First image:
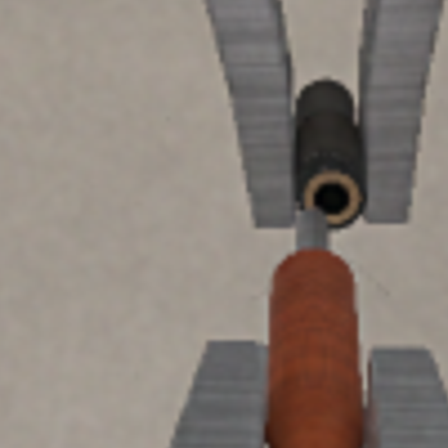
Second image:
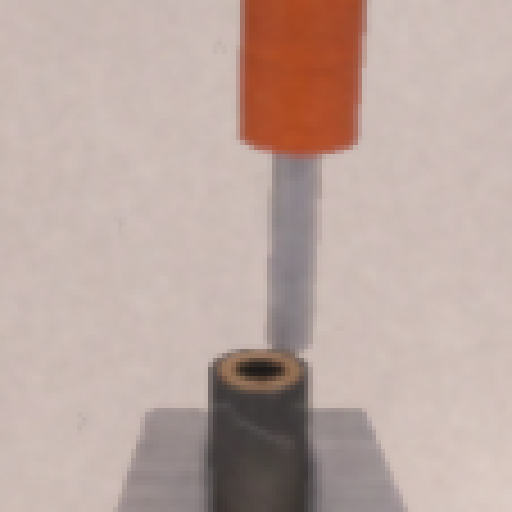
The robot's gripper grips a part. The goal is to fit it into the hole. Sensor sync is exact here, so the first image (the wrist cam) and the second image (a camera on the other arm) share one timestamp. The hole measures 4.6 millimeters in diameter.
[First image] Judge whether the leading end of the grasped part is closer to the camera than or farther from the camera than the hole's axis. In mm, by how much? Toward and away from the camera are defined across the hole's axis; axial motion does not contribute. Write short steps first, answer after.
The first image: tip at (311, 221), hole at (331, 198)
The second image: tip at (289, 347), hole at (260, 370)
Let g be the gap along the axis, d the offset away from the first image's camera, and s the offset to the right in the first image
s ≈ -2.6 mm
In the first image it looks 2.5 mm out along the axis: 0.39 g + 0.92 d + 0.02 s = 2.5
In the second image it looks 1.9 mm out along the axis: 0.9 g + 0.44 d - 0.03 s = 1.9
Solving: g = 0.8 mm, d = 2.4 mm
So: 2.4 mm farther

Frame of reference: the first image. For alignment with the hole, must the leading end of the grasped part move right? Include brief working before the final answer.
Tip at (311, 221), hole at (331, 198)
Gap along the axis ≈ 0.9 mm
Pushed straight in, it lands at (311, 218)
Its miss has a component of 21.2 px left
Scale that way ≈ 8.22 px/mm
Offset = 21.2 / 8.22 = 2.6 mm
So: Yes
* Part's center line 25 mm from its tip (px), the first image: (313, 316)
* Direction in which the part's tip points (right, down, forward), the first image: [0.01, -0.52, 0.86]
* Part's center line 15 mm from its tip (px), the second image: (296, 174)
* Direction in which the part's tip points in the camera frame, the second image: [-0.02, 0.85, 0.53]
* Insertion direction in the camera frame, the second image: [-0.01, 0.84, 0.54]
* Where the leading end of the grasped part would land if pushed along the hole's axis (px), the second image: (288, 357)
